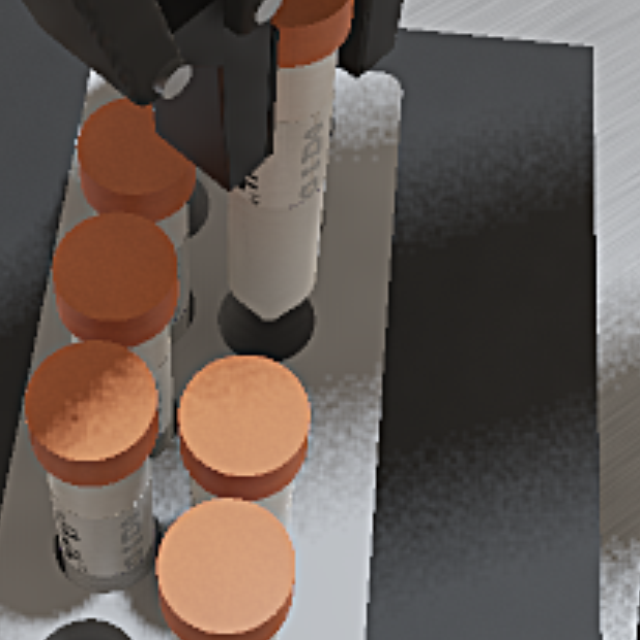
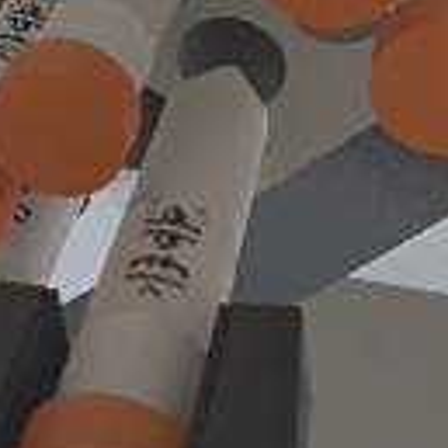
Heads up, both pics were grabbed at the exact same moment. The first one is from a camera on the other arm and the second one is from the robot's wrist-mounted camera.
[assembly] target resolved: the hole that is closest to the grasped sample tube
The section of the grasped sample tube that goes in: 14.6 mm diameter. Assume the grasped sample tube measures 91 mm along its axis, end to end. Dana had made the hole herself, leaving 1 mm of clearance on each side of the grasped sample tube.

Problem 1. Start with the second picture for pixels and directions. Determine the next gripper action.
It's lined up and straight, so slide it straight in.
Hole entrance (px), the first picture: [266, 319]
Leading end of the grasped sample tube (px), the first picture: [268, 311]
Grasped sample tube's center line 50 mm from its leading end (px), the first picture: [278, 148]
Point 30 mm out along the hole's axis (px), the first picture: [271, 229]
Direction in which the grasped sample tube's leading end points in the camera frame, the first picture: [-0.06, 0.61, 0.79]
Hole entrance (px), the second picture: [231, 64]
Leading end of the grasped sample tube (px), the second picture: [230, 75]
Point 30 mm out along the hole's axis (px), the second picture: [198, 168]
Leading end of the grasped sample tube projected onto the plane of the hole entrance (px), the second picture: [233, 66]
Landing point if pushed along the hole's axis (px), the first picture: [268, 319]
